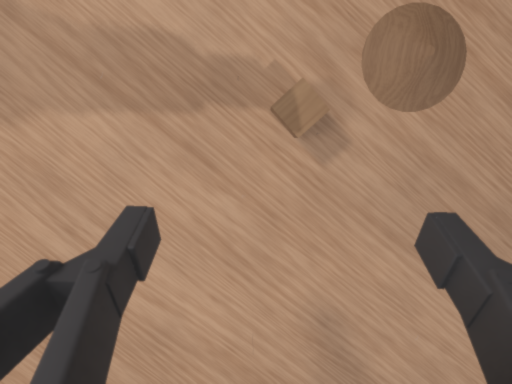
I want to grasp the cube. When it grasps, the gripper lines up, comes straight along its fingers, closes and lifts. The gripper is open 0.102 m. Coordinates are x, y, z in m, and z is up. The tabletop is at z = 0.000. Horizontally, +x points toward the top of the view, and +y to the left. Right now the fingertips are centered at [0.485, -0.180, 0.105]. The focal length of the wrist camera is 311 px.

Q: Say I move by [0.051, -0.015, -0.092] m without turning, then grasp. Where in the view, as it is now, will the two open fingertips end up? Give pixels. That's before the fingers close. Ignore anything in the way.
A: [224, 110] and [381, 112]

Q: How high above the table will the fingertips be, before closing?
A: 0.013 m

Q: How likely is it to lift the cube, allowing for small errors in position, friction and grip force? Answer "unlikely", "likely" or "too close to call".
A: likely
